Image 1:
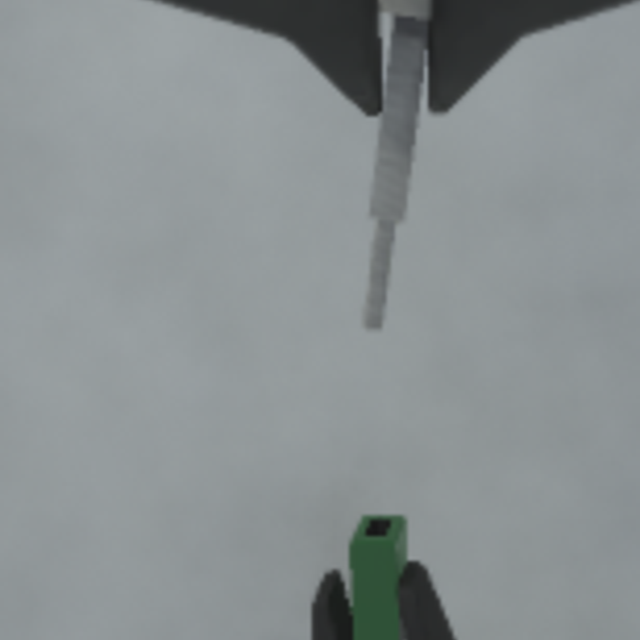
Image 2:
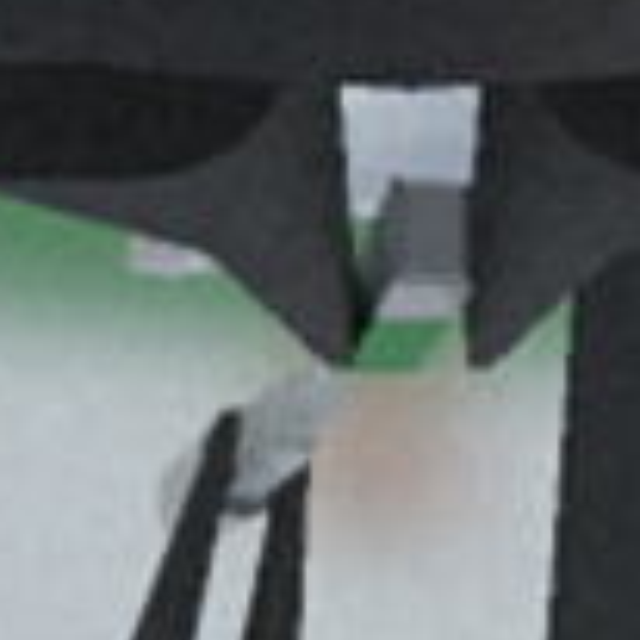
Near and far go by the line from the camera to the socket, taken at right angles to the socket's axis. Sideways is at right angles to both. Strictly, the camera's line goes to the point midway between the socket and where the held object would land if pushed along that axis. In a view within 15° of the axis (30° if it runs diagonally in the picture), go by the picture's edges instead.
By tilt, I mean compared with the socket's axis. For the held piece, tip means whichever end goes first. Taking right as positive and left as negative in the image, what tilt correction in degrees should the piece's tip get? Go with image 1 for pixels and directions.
9°
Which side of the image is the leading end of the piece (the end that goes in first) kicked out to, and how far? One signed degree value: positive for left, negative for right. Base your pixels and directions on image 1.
9°
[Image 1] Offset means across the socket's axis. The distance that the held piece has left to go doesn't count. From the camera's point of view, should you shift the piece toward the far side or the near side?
The near side
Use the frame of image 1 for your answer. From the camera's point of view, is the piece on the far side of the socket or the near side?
The far side
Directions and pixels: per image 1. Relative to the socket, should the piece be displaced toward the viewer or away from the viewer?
Toward the viewer
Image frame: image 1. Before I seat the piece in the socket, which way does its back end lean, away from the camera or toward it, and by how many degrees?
Toward the camera, by 2 degrees.
